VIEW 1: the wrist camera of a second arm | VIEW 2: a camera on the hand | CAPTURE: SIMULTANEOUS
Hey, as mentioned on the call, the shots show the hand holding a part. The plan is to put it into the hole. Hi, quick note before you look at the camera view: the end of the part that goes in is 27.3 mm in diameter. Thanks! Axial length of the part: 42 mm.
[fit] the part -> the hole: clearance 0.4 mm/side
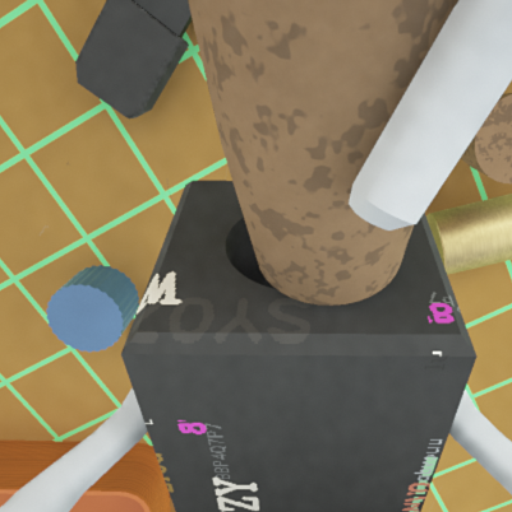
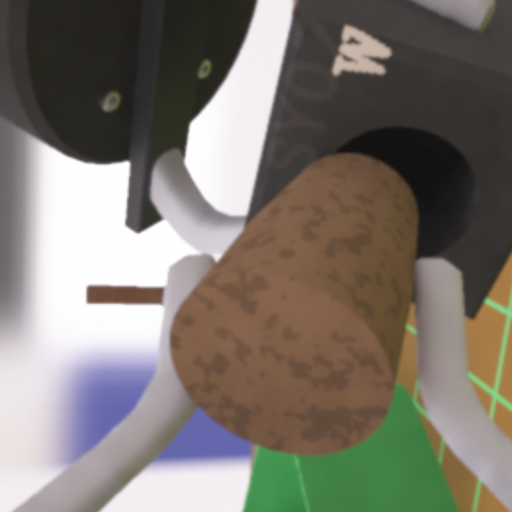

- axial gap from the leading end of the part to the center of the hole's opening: 3.1 mm
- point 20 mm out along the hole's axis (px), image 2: (394, 270)
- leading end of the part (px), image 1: (328, 249)
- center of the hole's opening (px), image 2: (396, 200)

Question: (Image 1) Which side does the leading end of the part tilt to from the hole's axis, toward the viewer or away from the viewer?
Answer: away

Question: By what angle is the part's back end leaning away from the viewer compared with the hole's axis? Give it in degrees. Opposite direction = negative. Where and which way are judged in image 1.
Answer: -10
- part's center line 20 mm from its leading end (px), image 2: (323, 276)
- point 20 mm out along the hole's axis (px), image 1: (308, 127)
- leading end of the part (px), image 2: (352, 215)
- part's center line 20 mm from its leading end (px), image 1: (330, 137)
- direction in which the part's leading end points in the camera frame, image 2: [0.25, -0.54, 0.80]
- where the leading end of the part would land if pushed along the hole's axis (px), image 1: (328, 264)
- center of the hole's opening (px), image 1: (306, 241)
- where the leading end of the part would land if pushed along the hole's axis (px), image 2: (353, 205)

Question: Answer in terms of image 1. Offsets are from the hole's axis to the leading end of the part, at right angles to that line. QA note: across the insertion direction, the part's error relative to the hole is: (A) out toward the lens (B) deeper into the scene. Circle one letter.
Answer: A

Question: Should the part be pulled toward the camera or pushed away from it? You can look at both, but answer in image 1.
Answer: pushed

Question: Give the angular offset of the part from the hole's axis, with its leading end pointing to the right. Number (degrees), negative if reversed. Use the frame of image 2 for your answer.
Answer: 9

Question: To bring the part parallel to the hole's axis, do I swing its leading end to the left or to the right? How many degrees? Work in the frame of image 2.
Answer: 9° left

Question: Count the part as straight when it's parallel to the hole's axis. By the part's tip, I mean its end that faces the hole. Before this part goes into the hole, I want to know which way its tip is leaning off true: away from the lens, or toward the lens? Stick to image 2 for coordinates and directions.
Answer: Away from the lens

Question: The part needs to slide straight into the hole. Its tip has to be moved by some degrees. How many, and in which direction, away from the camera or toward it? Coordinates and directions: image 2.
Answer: 5 degrees, toward the camera.
